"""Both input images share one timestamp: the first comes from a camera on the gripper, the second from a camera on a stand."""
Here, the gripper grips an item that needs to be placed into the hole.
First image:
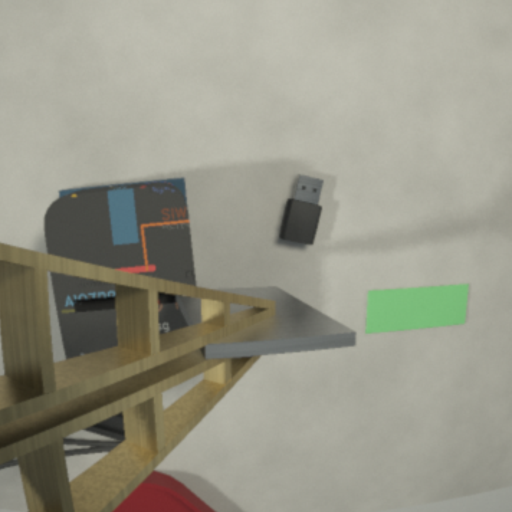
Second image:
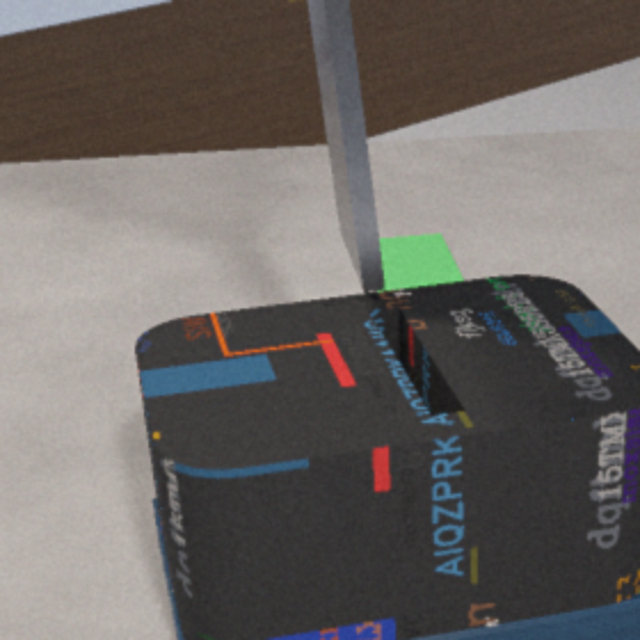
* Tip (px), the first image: [226, 293]
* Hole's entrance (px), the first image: [124, 301]
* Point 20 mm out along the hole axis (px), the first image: [119, 317]
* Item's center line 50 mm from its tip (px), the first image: [260, 324]
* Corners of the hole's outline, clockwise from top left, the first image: [72, 299], [176, 289], [177, 302], [74, 312]
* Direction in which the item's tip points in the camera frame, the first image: [-0.29, 0.00, 0.96]
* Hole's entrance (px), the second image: [413, 357]
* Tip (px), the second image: [361, 259]
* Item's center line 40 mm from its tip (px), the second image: [329, 23]
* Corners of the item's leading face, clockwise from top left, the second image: [340, 233], [359, 230], [385, 289], [363, 293]
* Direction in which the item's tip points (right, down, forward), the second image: [0.13, 0.87, 0.47]
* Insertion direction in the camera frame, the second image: [0.04, 0.84, 0.54]
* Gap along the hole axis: 1.9 mm
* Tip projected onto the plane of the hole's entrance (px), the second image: [362, 269]
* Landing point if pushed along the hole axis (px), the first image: [226, 291]
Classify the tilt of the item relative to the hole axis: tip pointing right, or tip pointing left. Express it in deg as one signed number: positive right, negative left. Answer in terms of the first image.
-4.8
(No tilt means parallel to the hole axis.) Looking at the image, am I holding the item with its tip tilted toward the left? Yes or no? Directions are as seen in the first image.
Yes
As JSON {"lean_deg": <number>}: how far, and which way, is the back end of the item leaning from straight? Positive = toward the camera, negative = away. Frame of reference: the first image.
{"lean_deg": 4.4}
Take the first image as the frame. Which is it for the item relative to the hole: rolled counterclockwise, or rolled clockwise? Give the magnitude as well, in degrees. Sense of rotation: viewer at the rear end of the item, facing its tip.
Clockwise, 5.8°
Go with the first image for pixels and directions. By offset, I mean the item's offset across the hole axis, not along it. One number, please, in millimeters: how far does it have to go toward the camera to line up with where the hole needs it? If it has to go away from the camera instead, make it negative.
-2.6 mm
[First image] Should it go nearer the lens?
No
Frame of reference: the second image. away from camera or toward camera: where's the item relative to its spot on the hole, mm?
away from camera, 38.1 mm
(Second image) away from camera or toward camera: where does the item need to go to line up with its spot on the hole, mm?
toward camera, 38.1 mm
